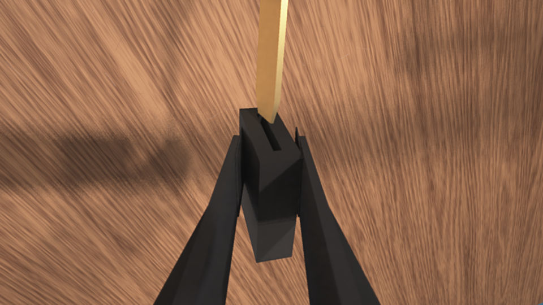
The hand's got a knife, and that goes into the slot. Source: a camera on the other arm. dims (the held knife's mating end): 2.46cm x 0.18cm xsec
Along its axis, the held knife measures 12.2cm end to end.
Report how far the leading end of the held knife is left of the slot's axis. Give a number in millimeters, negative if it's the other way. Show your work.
Tip at (265, 117), slot at (268, 130)
Gap along the axis ≈ 2.2 mm
Pushed straight in, it lands at (264, 123)
Its miss has a component of 3.4 px left
Scale that way ≈ 2.88 px/mm
Offset = 3.4 / 2.88 = 1.2 mm
Final answer: +1.2

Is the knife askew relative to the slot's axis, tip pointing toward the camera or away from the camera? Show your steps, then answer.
If it were straight, the knife would be seen about 63° from end-on
It's seen about 77° from end-on
Its tail end leans 77 - 63 = 14° away from the camera, so its tip points toward the camera
Final answer: Toward

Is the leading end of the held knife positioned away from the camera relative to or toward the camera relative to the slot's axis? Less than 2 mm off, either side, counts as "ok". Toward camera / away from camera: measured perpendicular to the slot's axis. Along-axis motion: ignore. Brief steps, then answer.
Tip at (265, 117), slot at (268, 130)
Gap along the axis ≈ 2.2 mm
Pushed straight in, it lands at (264, 123)
Its miss has a component of 7.2 px away from the camera
Scale that way ≈ 1.39 px/mm
Offset = 7.2 / 1.39 = 5.2 mm
Final answer: Away

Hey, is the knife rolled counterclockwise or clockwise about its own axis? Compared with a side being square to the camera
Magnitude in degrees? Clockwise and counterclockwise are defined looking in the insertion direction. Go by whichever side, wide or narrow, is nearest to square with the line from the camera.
Counterclockwise, 16 degrees
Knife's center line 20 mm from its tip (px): (268, 58)
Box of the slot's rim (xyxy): [256, 113, 282, 151]
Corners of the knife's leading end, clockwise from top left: (258, 112), (260, 112), (273, 123), (270, 123)
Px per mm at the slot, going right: 2.9
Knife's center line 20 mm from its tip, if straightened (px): (267, 61)
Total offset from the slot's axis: 5.3 mm
